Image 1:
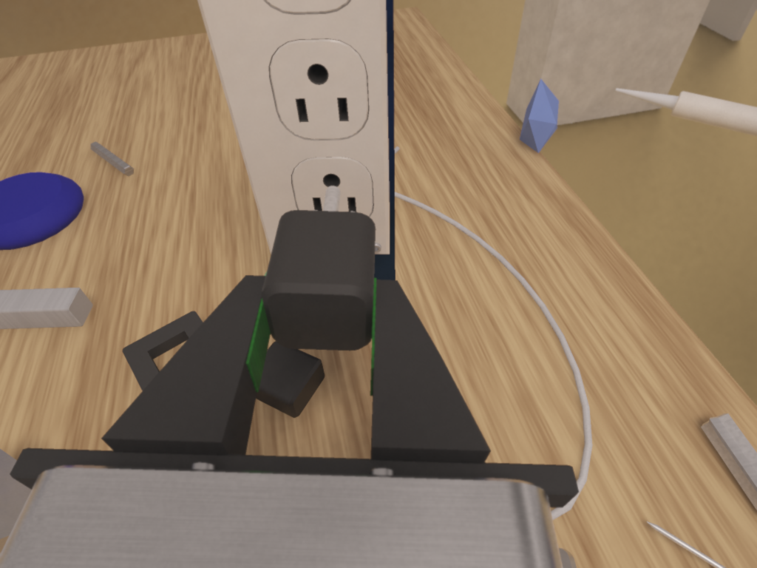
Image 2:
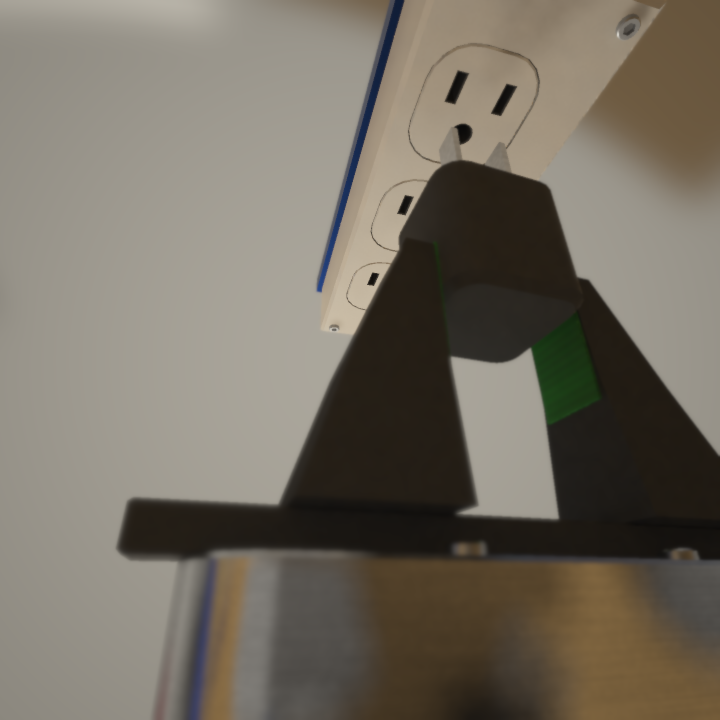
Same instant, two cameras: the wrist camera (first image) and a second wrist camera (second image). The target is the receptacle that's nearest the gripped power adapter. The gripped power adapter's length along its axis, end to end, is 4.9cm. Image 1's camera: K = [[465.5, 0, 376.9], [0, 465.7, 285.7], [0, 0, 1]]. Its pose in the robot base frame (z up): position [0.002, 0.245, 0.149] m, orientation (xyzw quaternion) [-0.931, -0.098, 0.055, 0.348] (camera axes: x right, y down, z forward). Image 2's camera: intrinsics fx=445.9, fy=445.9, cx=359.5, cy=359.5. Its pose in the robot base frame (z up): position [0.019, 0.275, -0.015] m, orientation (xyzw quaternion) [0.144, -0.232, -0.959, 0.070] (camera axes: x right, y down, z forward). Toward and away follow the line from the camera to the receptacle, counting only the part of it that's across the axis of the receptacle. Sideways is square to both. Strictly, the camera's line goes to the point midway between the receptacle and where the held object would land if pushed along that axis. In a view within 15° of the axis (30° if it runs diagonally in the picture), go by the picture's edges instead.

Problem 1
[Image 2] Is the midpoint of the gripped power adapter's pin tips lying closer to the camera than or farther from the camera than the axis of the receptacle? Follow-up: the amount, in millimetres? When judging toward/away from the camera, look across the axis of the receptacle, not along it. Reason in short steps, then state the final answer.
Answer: Image 2: tip at (460, 163), receptacle at (470, 113)
Image 1: tip at (334, 205), receptacle at (333, 194)
Let g be the gap along the axis, d the offset away from image 2's camera, and s the offset to the right in image 2
s ≈ -4.6 mm
In image 2 it looks 9.9 mm out along the axis: 0.57 g + 0.82 d + 0.02 s = 9.9
In image 1 it looks 3.5 mm out along the axis: 0.62 g - 0.54 d + 0.57 s = 3.5
Solving: g = 12.8 mm, d = 3.3 mm
Answer: 3.3 mm farther
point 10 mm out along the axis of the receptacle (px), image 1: (331, 212)
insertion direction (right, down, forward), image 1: [0.02, -0.75, 0.66]
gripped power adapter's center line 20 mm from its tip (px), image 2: (470, 221)
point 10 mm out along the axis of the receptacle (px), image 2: (476, 139)
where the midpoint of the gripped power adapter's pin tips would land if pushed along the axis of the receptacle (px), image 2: (455, 131)
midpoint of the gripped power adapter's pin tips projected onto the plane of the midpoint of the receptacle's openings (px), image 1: (337, 182)
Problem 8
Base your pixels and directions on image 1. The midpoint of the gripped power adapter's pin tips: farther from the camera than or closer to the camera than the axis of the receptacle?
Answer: closer
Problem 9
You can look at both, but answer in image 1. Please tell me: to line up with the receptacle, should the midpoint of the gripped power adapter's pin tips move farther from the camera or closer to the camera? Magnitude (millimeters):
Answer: 5.6 mm farther
